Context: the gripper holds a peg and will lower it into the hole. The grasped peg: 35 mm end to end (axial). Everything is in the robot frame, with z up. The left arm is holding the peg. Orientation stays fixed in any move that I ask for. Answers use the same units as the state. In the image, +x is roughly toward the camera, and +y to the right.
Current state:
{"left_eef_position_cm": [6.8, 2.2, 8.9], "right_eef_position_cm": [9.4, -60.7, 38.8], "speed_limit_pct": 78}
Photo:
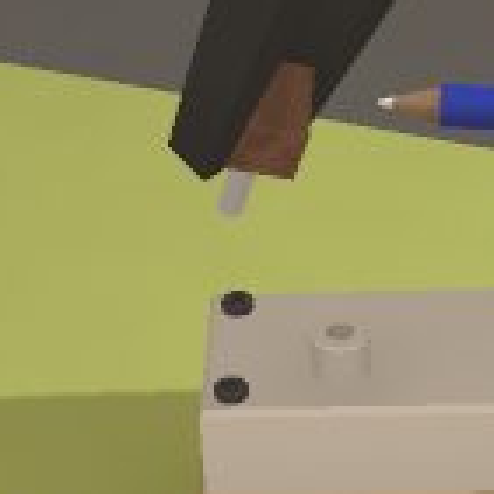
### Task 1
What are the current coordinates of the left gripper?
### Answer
[6.8, 2.2, 8.9]
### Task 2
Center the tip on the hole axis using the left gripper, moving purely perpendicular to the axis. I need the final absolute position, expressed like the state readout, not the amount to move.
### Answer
[8.1, 4.1, 8.9]
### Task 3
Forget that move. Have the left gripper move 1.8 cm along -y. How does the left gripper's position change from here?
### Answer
[0.0, -1.8, 0.0]
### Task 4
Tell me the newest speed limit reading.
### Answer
78%
